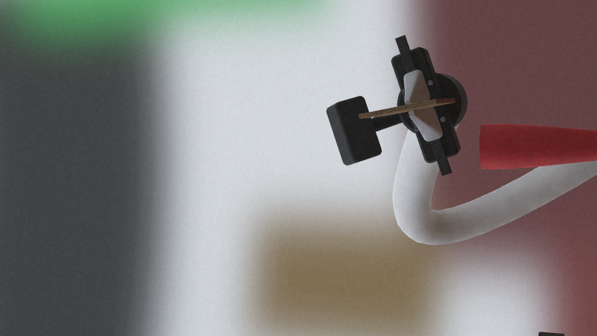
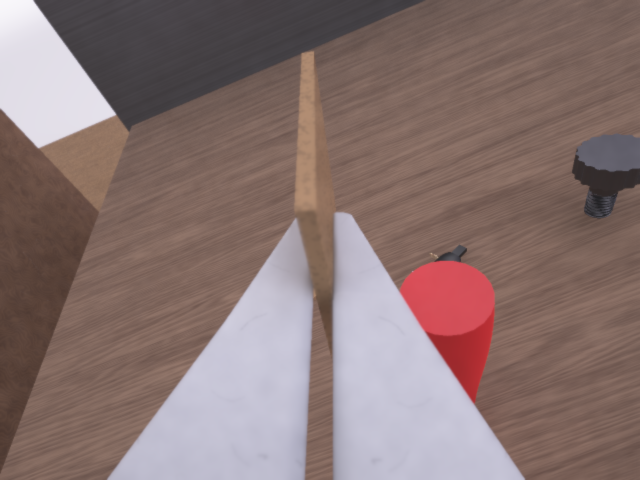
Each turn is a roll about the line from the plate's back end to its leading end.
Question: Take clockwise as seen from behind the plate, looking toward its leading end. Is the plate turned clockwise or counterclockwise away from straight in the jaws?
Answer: Counterclockwise
